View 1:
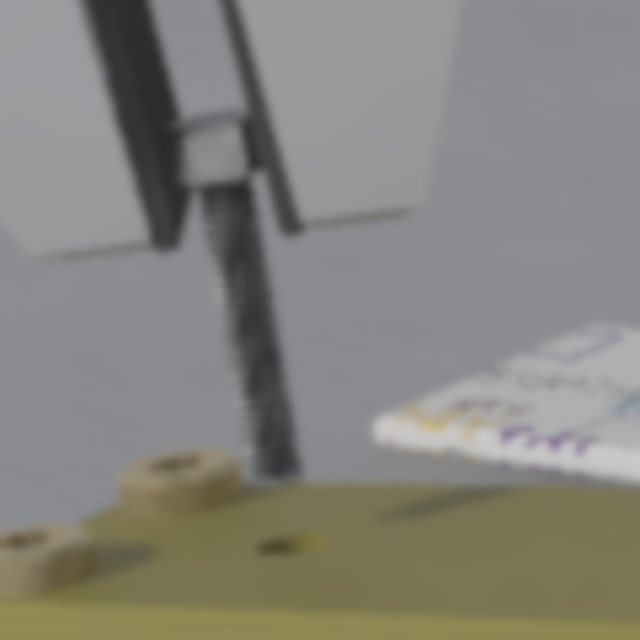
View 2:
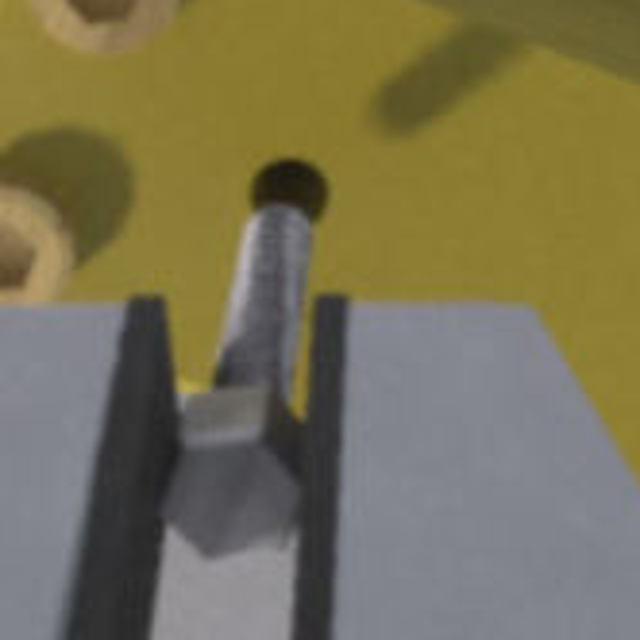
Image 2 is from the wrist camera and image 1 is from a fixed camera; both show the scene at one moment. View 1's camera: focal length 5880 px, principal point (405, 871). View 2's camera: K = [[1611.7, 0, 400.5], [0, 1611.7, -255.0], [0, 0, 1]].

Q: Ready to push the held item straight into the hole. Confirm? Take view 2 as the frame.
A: Yes. It's lined up and straight, so push it straight in.
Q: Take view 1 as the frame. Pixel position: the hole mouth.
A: (292, 544)
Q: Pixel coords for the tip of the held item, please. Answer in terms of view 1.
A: (276, 479)
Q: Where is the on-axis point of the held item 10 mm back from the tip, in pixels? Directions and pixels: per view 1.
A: (242, 283)
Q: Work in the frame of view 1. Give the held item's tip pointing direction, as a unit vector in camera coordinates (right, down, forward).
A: [0.16, 0.95, 0.28]
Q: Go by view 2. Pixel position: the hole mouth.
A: (289, 195)
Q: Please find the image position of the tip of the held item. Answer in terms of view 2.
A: (279, 234)
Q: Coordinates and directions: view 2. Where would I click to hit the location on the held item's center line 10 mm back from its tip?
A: (256, 360)
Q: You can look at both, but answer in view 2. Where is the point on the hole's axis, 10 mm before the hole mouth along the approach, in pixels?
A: (276, 313)
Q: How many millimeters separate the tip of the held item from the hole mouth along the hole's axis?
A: 3.4 mm
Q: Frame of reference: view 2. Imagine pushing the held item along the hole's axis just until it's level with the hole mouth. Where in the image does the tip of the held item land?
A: (283, 198)
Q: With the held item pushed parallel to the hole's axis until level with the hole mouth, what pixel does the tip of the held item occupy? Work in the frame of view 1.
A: (286, 546)
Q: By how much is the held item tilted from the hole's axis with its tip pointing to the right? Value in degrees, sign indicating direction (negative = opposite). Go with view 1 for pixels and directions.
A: 1
